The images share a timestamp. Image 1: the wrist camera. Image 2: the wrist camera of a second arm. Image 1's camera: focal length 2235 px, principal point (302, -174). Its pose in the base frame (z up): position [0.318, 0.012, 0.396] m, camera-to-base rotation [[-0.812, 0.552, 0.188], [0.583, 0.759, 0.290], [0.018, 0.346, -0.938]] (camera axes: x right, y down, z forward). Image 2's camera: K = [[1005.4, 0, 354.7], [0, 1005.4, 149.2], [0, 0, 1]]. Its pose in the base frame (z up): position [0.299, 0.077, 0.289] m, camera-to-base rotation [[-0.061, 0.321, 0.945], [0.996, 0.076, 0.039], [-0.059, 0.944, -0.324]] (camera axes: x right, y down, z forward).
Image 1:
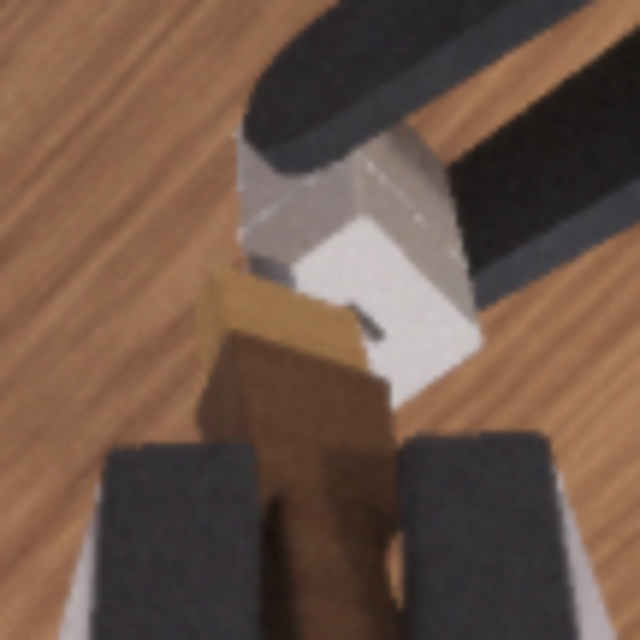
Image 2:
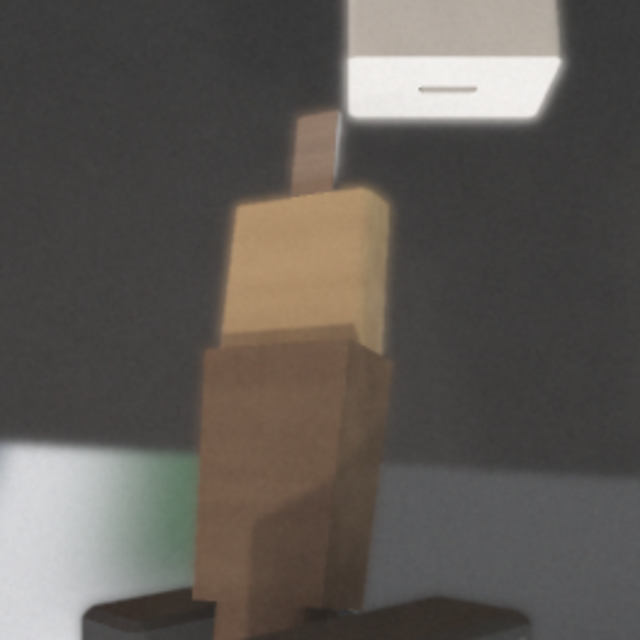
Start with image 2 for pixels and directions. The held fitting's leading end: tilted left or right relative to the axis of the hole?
right
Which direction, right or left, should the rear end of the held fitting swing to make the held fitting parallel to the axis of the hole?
right
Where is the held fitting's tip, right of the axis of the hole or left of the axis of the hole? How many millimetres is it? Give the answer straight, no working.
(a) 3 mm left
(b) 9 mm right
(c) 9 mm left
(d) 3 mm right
c
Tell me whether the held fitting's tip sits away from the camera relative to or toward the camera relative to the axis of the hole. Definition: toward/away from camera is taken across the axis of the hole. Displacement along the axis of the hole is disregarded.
away
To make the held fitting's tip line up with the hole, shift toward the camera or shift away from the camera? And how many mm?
toward, 1 mm
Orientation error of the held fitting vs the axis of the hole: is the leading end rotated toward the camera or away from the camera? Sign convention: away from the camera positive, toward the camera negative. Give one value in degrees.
+6
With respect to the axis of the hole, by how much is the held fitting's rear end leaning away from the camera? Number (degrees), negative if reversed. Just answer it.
-6
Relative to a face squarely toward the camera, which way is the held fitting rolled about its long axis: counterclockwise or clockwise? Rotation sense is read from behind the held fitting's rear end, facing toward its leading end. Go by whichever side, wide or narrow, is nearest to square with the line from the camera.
counterclockwise
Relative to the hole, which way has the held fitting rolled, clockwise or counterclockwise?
counterclockwise
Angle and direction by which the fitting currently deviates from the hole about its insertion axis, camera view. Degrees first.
28° counterclockwise
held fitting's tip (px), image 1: (268, 263)
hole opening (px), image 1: (364, 323)
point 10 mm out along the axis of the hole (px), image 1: (376, 414)
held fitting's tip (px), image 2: (319, 115)
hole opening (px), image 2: (448, 89)
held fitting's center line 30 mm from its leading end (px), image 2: (280, 579)
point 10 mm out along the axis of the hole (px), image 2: (452, 230)
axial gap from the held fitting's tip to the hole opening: 1 mm
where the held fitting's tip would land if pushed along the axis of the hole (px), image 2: (320, 97)
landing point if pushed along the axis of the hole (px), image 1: (267, 252)
